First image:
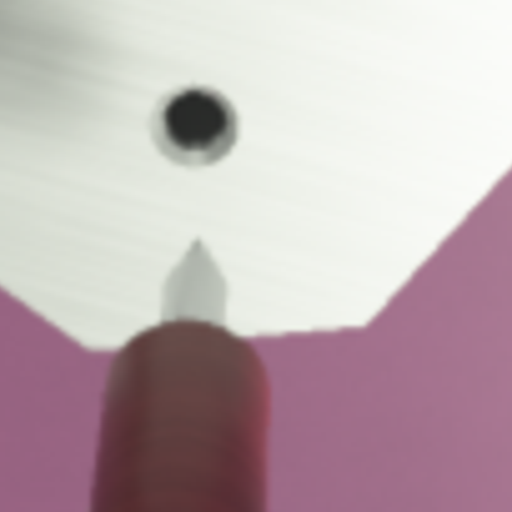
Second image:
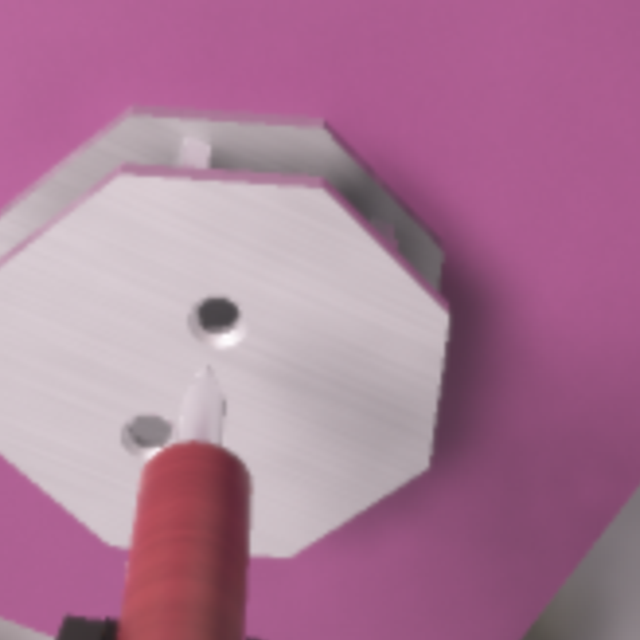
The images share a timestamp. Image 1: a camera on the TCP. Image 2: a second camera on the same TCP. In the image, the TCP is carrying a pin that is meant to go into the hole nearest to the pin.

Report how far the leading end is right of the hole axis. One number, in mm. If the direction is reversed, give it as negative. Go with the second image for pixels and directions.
-0.7
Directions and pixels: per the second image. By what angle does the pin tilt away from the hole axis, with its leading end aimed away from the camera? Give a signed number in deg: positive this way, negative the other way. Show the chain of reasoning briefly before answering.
Leading end at (207, 367)
30 mm back along its center line: (190, 544)
If it were straight, that would be at (190, 557)
The difference has a component of 12.5 px toward the camera
At about 7.94 px/mm, that's 12.5 / 7.94 = 1.6 mm
Its back end leans asin(1.6 / 30) = 3° that way, so its leading end points away from the camera
So: 3
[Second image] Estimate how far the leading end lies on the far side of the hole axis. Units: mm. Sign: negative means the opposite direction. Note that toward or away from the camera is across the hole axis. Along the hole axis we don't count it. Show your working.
The second image: leading end at (207, 367), hole at (218, 321)
The first image: leading end at (199, 242), hole at (194, 126)
Let g be the gap along the axis, d the offset away from the second image's camera, and s the offset to the right in the second image
s ≈ -0.7 mm
In the second image it looks 5.0 mm out along the axis: 0.58 g + 0.81 d = 5.0
In the first image it looks 8.7 mm out along the axis: 0.39 g - 0.9 d + 0.18 s = 8.7
Solving: g = 13.9 mm, d = -3.8 mm
So: -3.8
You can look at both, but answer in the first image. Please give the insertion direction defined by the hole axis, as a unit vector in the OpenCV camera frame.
[0.00, -0.31, 0.95]
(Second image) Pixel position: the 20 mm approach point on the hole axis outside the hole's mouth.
(208, 430)
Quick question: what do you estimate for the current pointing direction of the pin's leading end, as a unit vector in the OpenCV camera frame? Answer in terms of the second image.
[0.02, -0.48, 0.88]
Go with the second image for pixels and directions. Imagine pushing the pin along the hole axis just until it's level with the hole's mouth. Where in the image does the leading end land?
(214, 294)
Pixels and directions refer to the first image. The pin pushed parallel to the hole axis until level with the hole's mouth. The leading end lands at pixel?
(207, 167)
